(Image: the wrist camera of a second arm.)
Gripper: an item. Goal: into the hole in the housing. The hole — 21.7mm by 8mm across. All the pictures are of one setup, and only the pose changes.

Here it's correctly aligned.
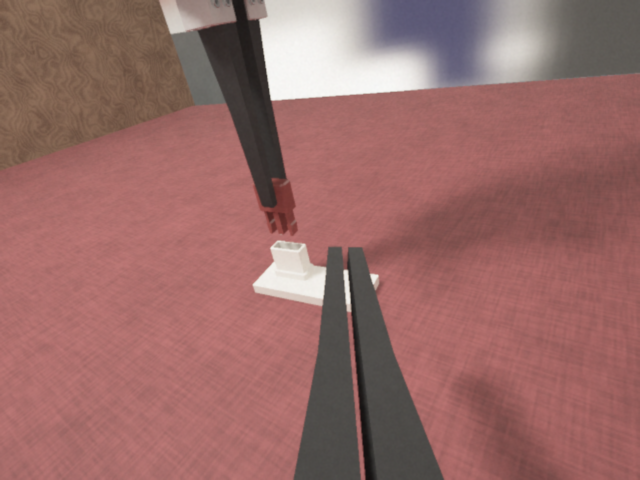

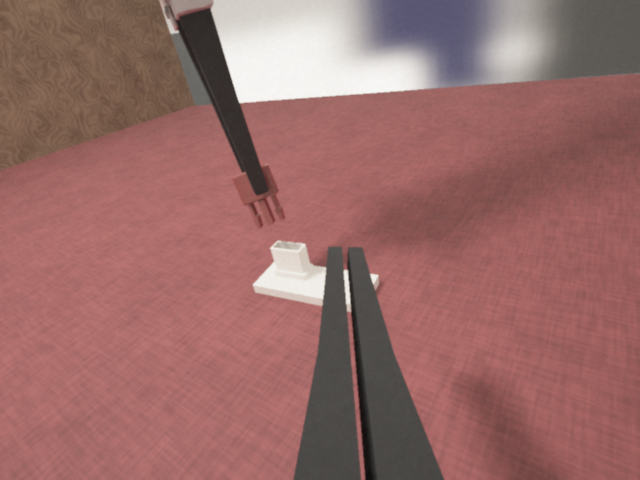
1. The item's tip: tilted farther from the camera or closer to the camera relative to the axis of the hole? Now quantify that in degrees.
16.8 deg closer
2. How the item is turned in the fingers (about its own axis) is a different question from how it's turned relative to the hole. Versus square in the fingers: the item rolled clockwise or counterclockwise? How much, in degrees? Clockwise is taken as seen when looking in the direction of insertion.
24.8 deg clockwise
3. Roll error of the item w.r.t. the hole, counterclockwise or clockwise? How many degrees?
24.8 deg counterclockwise
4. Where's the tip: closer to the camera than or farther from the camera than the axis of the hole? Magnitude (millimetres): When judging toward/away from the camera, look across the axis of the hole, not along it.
1.7 mm farther
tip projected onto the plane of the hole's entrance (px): [278, 247]

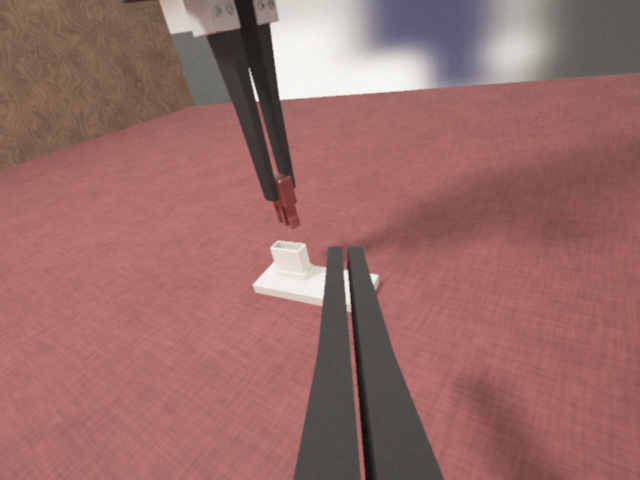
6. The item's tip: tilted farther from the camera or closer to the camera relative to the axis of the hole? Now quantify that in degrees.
1.2 deg closer
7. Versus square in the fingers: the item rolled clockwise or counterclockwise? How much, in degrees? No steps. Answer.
14.4 deg clockwise
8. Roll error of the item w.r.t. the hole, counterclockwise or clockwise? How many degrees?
24.9 deg clockwise
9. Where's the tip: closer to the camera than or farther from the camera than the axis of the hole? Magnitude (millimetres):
14.5 mm farther
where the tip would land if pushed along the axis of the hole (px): [292, 234]
